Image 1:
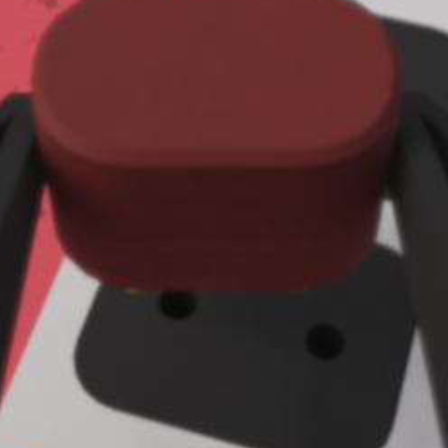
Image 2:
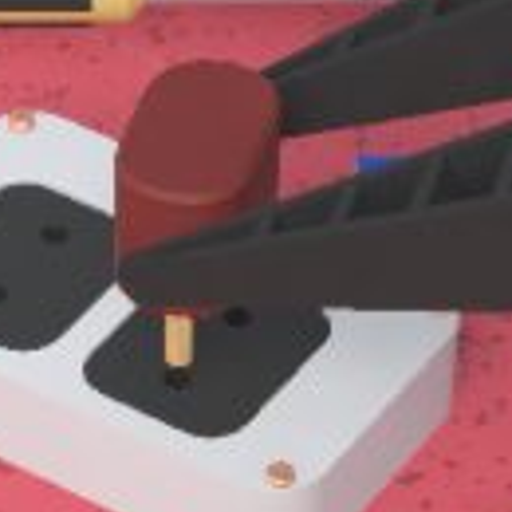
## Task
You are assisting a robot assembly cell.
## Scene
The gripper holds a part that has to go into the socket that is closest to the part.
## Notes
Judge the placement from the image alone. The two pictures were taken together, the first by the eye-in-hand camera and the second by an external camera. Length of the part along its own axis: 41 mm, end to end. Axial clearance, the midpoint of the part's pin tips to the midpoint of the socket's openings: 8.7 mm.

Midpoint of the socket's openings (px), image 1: [250, 321]
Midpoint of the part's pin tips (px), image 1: [216, 278]
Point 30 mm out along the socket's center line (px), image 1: [256, 187]
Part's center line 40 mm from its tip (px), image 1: [216, 71]
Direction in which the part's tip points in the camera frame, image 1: [0.00, 0.63, 0.78]
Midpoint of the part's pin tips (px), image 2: [195, 323]
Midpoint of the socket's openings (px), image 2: [207, 347]
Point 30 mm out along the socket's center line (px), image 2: [210, 209]
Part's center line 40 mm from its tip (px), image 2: [198, 131]
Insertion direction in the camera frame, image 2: [-0.01, 0.60, 0.80]
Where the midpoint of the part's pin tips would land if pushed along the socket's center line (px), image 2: [194, 362]
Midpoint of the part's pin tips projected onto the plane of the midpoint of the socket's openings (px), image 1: [216, 313]

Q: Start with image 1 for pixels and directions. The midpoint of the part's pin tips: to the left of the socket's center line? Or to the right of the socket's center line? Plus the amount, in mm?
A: Left, 4.3 mm

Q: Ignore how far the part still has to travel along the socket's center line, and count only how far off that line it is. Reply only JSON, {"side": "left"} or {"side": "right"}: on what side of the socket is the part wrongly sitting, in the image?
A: {"side": "left"}

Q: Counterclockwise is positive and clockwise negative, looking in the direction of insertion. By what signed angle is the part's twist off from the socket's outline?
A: +17°

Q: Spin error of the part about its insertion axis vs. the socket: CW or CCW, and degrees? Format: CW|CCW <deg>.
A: CCW 17

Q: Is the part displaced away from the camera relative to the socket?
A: Yes

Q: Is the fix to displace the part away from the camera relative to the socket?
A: No

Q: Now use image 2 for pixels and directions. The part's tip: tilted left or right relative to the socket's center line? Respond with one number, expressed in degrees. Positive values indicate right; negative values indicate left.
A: 0

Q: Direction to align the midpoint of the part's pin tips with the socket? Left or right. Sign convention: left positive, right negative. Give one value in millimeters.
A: -2.2

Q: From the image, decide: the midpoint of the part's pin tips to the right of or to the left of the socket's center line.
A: Left
